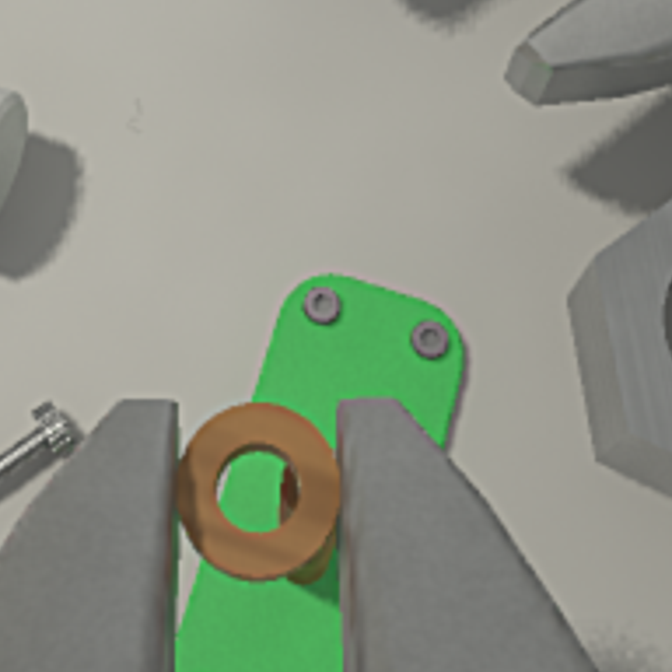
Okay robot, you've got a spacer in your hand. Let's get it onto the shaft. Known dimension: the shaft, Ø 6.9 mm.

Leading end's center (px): (258, 495)
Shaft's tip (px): (317, 481)
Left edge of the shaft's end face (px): (292, 481)
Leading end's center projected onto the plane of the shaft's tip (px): (258, 508)
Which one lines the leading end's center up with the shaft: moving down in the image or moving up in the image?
Up
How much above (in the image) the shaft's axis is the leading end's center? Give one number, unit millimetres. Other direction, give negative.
-2.5
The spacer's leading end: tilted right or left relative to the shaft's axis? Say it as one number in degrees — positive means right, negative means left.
0
